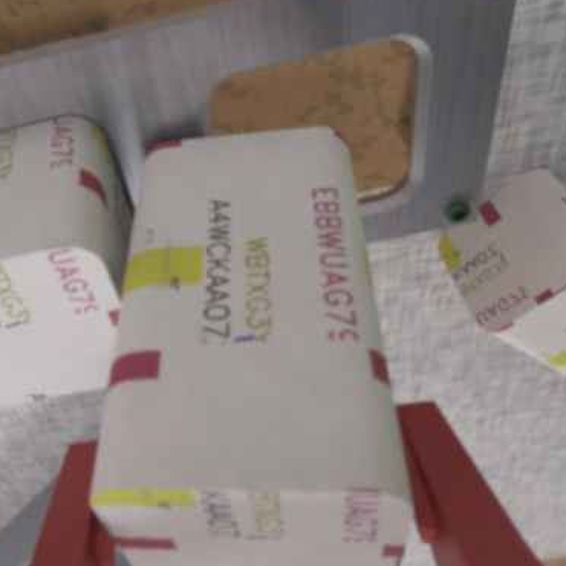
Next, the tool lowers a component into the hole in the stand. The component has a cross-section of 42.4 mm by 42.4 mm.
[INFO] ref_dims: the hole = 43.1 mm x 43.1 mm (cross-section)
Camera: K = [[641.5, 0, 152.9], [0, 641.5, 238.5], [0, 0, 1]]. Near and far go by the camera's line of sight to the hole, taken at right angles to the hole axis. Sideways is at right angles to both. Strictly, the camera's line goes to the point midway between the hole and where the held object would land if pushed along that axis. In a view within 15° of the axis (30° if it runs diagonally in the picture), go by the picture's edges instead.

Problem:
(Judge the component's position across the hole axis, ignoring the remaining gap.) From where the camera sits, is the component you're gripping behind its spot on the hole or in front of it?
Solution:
Behind
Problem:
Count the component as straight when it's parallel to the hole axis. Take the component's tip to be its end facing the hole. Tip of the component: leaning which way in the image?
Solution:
Right
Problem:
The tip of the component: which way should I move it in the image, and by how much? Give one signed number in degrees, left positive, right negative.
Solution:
10°
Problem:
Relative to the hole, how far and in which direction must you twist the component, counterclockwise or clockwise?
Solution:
Twist it 2° counterclockwise.
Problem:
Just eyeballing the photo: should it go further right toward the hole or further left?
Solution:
It should go further right.
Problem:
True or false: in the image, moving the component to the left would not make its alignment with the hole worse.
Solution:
False
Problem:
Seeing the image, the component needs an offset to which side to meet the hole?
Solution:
The right
